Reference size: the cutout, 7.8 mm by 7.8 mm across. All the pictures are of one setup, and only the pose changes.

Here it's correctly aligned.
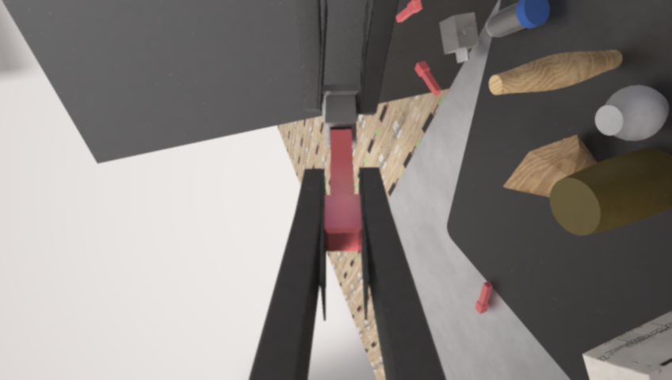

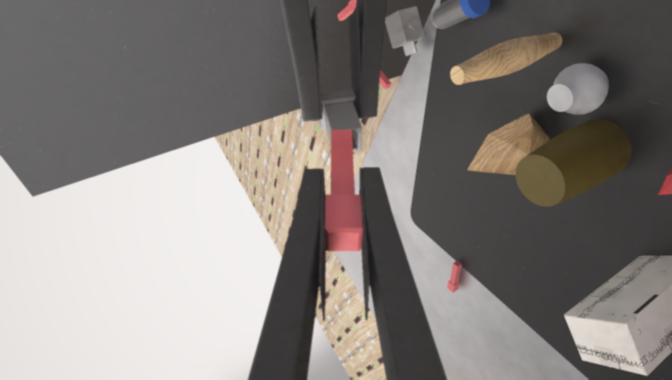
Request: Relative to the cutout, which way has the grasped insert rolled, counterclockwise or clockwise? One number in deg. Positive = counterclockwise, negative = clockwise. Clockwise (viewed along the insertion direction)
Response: -2.3
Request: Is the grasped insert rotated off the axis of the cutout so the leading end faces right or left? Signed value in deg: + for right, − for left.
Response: 9.9
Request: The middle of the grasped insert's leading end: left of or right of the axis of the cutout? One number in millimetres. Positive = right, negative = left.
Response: -2
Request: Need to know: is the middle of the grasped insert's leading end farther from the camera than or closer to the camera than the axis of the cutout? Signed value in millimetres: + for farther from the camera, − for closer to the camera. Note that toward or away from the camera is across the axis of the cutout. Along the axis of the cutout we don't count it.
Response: -5
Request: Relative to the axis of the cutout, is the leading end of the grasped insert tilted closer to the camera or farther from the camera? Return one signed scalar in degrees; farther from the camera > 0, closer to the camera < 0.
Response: 2.9
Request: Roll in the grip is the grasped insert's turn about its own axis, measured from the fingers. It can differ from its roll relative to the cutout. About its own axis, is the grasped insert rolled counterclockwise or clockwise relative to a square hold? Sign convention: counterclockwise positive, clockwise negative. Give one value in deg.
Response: -2.3

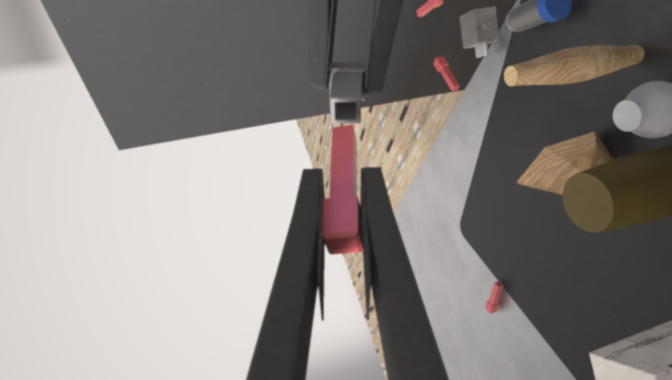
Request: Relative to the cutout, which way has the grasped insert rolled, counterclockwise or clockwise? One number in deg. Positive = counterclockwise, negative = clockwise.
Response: 9.5
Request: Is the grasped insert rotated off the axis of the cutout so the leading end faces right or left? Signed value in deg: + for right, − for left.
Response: -1.7
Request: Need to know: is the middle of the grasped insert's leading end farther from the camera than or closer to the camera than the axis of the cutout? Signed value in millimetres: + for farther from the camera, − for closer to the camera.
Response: 4
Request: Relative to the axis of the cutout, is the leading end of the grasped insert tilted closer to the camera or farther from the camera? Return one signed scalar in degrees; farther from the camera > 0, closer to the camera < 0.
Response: -4.3
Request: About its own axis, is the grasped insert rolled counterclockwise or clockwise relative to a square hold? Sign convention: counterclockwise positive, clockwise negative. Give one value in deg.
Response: 9.7
